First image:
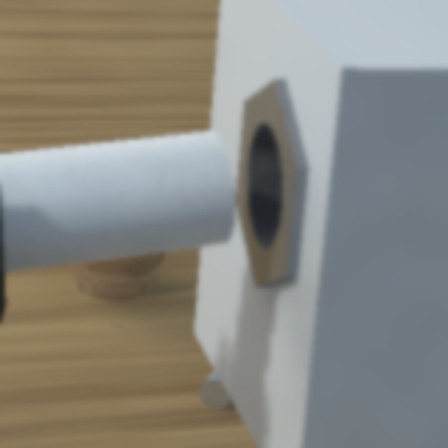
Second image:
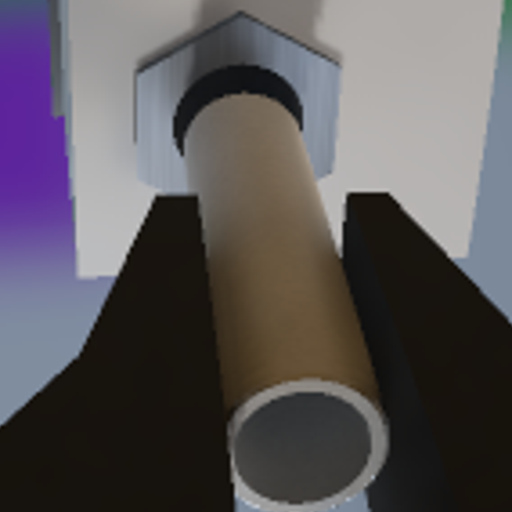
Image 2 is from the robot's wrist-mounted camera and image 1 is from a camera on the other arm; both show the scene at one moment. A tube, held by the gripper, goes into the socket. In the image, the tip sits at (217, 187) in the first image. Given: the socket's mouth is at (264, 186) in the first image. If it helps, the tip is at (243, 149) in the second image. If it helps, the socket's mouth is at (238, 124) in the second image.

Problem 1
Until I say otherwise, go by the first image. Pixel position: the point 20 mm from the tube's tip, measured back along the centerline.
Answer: (45, 208)

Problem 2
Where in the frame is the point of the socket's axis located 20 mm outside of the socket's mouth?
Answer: (93, 188)

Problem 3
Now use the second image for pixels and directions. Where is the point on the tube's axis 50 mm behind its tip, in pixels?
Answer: (298, 426)

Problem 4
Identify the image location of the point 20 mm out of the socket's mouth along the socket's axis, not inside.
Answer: (269, 219)

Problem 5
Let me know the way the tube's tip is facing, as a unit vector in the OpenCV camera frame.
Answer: [0.02, -0.49, 0.87]

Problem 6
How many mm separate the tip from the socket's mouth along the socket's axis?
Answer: 5.7 mm

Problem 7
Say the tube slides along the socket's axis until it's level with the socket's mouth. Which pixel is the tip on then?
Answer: (235, 124)

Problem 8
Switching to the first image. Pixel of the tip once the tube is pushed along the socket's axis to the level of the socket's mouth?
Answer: (265, 187)

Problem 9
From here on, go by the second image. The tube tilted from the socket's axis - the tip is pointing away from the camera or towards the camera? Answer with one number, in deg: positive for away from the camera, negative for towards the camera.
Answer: 6

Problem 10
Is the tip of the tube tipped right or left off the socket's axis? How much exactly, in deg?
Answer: right, 2°

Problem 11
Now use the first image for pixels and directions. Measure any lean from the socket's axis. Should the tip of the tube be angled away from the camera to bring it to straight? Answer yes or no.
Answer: no

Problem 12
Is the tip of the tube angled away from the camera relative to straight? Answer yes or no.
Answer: yes

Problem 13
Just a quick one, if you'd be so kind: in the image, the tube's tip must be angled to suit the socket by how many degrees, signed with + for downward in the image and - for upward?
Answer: +6°

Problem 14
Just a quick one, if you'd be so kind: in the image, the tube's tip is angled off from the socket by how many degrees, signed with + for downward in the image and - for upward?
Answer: -6°
